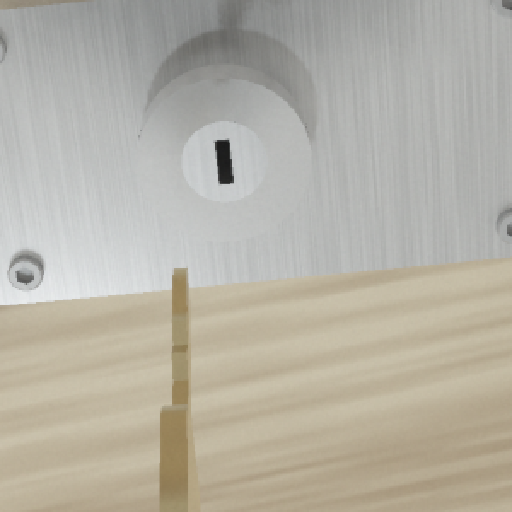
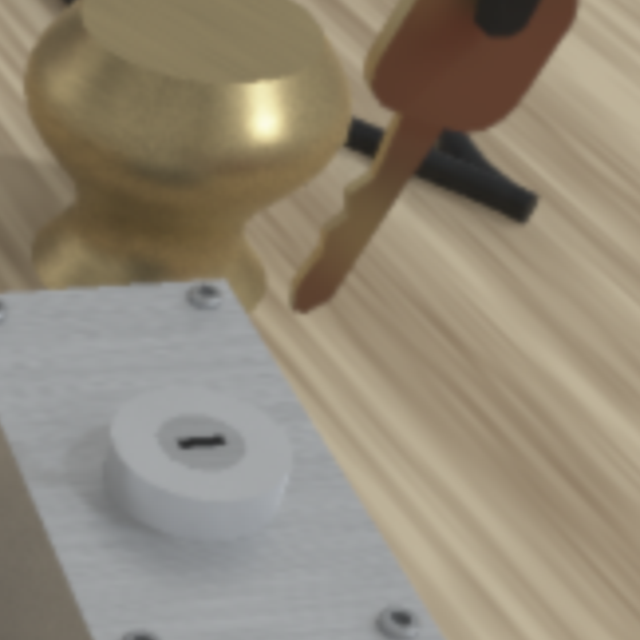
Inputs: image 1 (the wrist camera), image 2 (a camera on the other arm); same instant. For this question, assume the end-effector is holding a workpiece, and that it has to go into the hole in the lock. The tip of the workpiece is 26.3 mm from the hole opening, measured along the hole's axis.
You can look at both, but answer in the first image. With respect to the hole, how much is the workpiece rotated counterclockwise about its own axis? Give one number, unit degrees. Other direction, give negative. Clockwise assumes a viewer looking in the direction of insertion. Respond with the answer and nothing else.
-2
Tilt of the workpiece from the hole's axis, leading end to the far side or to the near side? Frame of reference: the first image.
Near side
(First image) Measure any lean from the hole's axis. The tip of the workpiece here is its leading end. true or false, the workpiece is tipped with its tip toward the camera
true
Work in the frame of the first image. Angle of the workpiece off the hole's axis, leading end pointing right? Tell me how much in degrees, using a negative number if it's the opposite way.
-1
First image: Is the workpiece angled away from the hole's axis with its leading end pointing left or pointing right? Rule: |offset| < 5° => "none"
none
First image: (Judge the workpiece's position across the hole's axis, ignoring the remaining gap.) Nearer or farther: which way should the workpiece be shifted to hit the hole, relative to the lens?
Nearer
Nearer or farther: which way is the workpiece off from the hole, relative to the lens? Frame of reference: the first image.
Farther
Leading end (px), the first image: (181, 273)
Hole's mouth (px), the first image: (224, 162)
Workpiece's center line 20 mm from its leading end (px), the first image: (181, 389)
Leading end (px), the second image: (296, 308)
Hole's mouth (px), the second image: (201, 442)
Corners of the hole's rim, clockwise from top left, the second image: (175, 439), (221, 435), (227, 445), (180, 449)
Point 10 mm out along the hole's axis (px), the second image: (216, 384)
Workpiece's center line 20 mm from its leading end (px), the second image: (381, 176)
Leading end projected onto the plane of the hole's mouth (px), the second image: (250, 468)
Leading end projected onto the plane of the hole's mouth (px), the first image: (184, 197)
